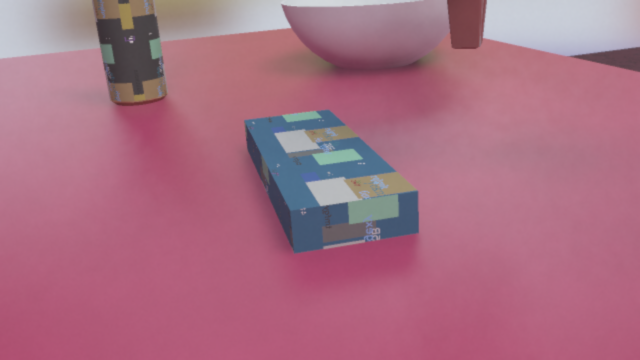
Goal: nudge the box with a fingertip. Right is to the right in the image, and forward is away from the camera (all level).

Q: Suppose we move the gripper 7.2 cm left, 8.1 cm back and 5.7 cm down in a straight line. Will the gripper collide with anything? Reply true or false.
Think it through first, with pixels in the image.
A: Path of the gripper's tip: (467, 46) to (351, 202)
Height above the table: 6.6 cm to 0.9 cm
After 9.9 cm, a finger hits the box at (364, 165).
Answer: true
